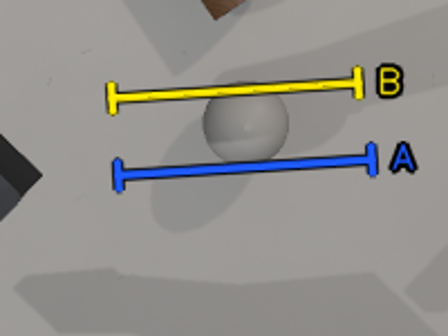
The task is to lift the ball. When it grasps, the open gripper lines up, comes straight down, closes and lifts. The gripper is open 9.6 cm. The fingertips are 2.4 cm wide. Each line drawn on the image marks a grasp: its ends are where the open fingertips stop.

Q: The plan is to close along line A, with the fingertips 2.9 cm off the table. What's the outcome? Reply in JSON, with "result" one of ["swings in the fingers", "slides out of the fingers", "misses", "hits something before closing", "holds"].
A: {"result": "slides out of the fingers"}
